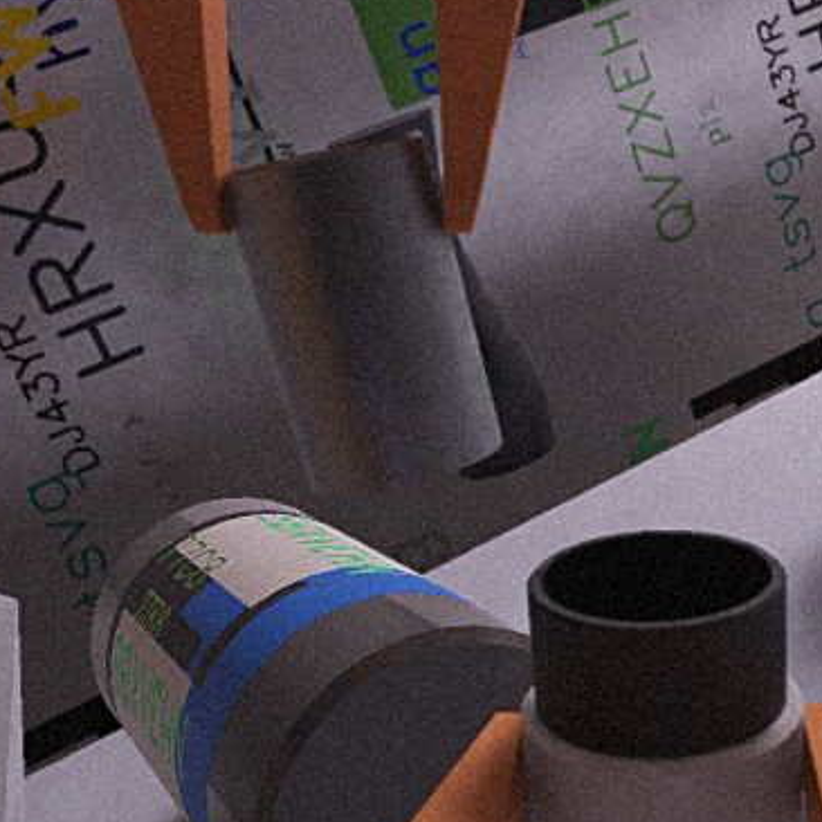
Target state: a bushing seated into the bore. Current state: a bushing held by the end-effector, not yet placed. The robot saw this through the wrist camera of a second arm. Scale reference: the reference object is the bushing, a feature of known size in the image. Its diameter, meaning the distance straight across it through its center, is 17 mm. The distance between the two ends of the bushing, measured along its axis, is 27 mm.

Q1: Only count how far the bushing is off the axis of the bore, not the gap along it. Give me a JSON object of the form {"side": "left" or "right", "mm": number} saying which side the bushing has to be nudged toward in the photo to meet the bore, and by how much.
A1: {"side": "right", "mm": 21}

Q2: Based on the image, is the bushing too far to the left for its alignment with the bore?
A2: Yes

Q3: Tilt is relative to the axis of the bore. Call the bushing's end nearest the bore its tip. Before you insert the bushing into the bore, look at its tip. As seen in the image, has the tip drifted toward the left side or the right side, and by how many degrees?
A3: The right side, 9 degrees

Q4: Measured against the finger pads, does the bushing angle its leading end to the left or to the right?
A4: Right

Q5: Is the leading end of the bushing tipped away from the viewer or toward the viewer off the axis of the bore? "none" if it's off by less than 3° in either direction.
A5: Toward

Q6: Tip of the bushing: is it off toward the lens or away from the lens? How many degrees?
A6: Toward the lens, 5°
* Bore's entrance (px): (656, 574)
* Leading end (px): (407, 463)
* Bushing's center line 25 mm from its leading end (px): (328, 174)
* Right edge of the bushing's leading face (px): (502, 441)
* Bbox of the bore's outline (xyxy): [540, 533, 772, 622]
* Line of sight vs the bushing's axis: 79°
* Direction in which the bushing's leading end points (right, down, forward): [0.21, 0.93, 0.30]
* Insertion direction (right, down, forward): [0.04, 0.93, 0.37]
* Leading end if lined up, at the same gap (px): (651, 449)
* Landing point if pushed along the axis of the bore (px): (421, 589)
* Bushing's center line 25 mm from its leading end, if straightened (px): (376, 169)
